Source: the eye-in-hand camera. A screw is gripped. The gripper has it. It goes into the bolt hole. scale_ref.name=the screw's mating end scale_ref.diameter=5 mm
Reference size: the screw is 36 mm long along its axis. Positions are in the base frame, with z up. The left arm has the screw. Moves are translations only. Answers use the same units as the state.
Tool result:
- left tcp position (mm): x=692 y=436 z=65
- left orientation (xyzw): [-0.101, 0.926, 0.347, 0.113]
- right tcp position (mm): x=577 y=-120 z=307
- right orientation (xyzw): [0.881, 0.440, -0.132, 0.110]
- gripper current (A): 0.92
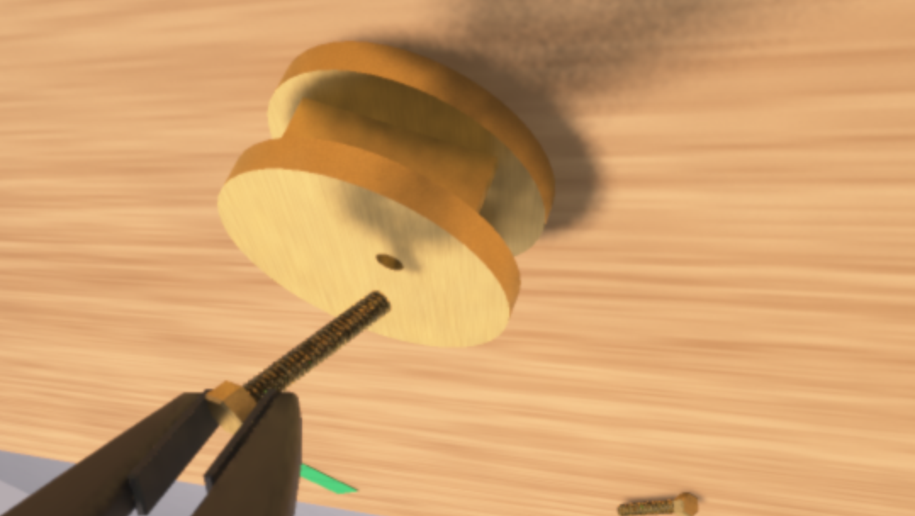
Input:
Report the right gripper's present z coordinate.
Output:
307
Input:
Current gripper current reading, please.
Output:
0.92 A
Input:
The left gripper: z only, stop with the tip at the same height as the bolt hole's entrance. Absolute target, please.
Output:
x=692 y=436 z=57
